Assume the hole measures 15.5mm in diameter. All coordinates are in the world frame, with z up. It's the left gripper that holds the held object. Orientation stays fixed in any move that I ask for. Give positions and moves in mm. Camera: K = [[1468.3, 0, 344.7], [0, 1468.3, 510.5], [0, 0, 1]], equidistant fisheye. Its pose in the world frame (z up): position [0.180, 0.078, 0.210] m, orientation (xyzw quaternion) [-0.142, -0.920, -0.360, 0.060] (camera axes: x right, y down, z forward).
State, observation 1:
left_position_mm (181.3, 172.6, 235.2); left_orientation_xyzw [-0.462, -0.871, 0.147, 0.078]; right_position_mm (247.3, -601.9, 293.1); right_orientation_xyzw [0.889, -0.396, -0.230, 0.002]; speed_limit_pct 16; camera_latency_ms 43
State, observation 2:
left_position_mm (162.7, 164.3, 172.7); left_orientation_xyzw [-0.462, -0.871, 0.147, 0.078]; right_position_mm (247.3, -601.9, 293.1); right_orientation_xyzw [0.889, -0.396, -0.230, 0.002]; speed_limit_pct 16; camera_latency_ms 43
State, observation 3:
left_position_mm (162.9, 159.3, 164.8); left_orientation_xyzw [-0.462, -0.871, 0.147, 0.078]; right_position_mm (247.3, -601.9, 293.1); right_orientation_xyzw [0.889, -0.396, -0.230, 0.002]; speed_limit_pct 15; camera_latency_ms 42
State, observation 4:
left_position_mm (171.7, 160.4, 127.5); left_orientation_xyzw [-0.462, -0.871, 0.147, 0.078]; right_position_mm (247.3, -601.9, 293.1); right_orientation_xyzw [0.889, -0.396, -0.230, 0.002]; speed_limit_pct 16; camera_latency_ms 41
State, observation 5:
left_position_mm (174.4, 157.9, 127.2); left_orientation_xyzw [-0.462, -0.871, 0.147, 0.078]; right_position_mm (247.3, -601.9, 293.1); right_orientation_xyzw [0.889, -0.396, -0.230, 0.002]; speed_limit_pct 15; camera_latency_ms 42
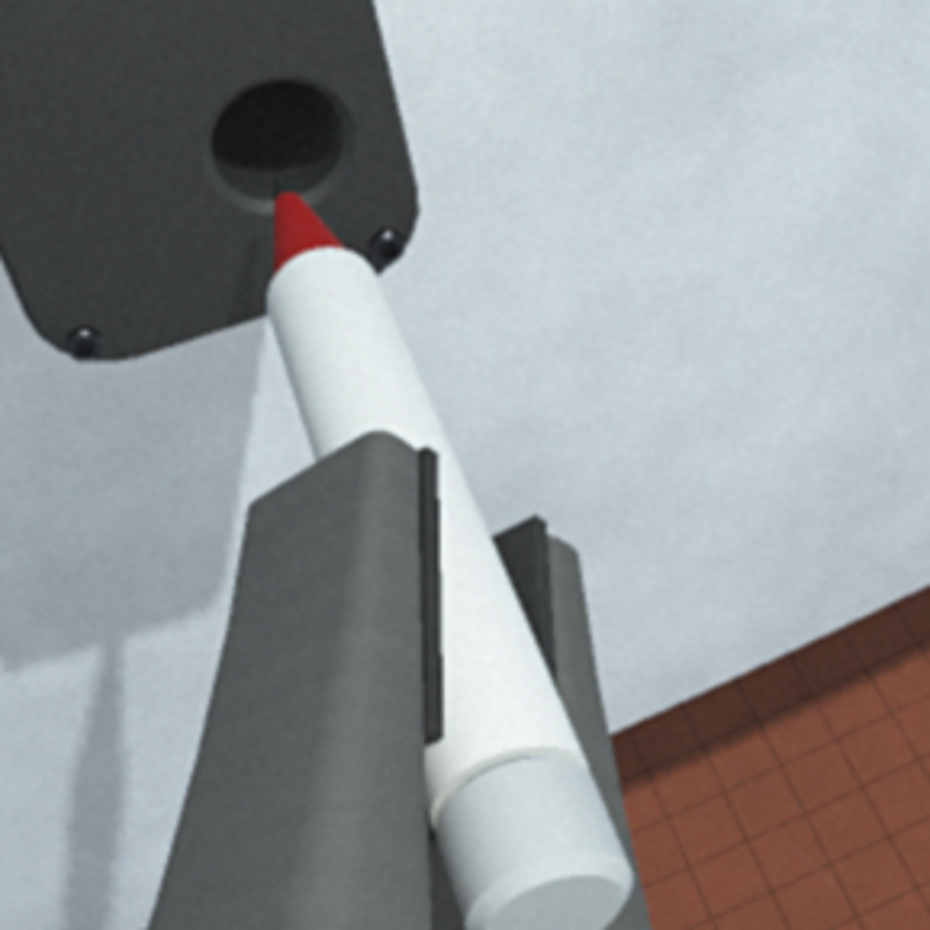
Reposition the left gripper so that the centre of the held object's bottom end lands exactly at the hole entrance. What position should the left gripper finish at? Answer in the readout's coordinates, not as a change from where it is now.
(172.9, 157.3, 121.1)
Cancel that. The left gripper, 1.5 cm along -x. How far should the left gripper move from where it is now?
(-15.0, 0.0, 0.0)
